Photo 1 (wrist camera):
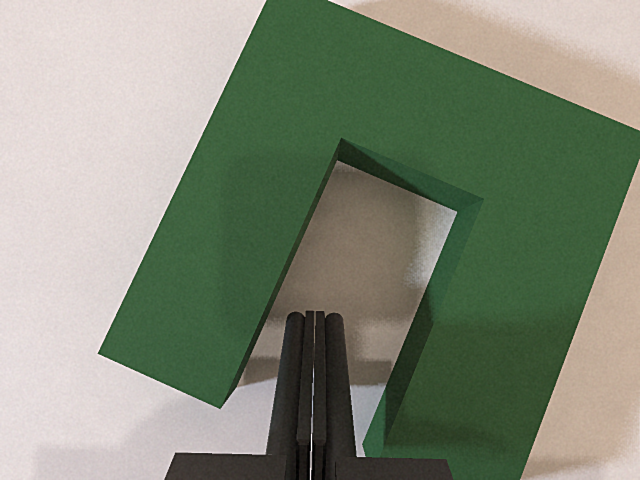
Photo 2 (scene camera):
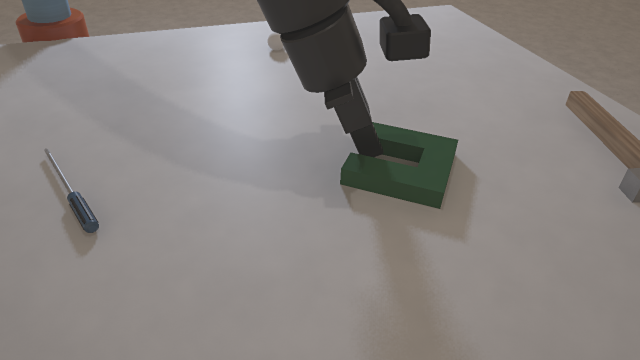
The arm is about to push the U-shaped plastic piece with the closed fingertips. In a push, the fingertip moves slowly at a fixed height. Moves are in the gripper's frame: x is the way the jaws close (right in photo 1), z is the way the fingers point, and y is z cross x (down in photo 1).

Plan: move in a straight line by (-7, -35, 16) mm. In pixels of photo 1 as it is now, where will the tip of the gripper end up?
(287, 189)

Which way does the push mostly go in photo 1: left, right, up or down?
up

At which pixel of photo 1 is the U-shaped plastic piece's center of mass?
(383, 225)

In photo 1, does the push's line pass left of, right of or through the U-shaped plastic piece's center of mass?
Left of it

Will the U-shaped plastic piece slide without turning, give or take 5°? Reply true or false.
false
